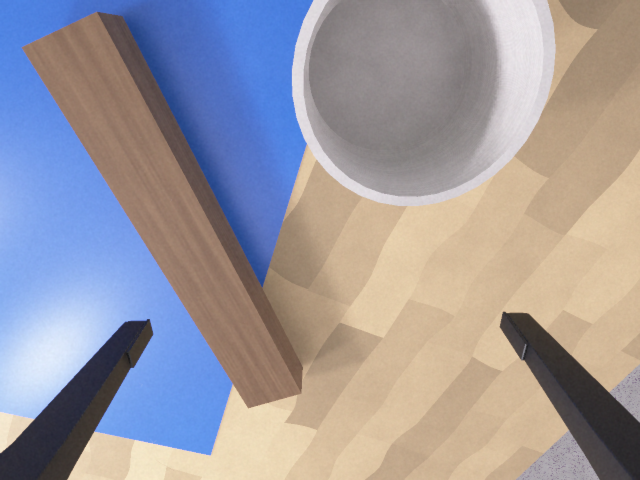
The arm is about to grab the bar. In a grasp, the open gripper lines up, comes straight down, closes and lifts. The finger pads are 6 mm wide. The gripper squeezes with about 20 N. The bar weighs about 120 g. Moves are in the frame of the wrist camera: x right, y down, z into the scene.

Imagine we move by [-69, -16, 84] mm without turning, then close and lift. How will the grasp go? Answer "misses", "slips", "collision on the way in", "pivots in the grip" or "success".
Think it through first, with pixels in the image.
Open fingertips: [87, 259] and [292, 255]
Their height above the table: 28 mm
Way in: clear.
Between the pads: nothing. They close 5 mm short of it.
Answer: misses
